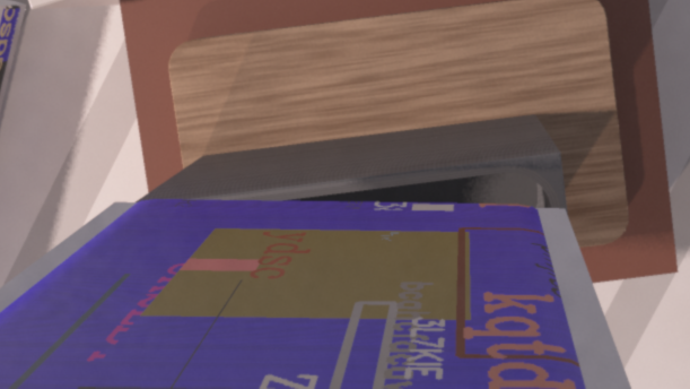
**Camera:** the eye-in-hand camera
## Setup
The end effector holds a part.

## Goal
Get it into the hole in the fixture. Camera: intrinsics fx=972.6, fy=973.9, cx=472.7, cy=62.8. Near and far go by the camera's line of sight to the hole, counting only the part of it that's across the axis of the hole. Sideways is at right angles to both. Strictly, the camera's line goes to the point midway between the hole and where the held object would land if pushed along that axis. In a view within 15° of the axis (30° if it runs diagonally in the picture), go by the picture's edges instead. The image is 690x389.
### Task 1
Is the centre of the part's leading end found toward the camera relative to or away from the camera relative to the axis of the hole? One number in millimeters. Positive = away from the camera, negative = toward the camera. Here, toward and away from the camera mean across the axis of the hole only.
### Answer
-4

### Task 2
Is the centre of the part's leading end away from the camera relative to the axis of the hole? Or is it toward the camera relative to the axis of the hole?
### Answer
Toward

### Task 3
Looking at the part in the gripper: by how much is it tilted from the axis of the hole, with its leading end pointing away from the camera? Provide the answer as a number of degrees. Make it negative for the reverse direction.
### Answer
-2.9

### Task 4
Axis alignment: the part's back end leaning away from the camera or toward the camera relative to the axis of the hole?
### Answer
Away

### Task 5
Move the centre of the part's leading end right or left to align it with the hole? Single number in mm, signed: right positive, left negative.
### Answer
2

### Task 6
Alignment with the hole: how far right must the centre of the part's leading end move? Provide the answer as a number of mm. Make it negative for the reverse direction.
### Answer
2

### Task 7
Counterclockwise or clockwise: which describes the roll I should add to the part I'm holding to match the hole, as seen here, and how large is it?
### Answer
Counterclockwise, 7.9°.

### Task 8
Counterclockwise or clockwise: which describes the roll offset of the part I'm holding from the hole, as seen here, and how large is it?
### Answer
Clockwise, 7.9°.
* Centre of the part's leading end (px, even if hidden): (337, 258)
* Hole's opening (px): (353, 247)
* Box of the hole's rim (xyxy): [151, 174, 555, 320]
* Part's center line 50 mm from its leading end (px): (292, 371)
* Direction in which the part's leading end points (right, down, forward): [-0.01, -0.13, 0.99]
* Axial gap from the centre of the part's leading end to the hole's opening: 24 mm
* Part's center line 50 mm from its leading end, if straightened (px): (297, 355)
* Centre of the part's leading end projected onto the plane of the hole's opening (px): (350, 227)
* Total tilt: 2.9°
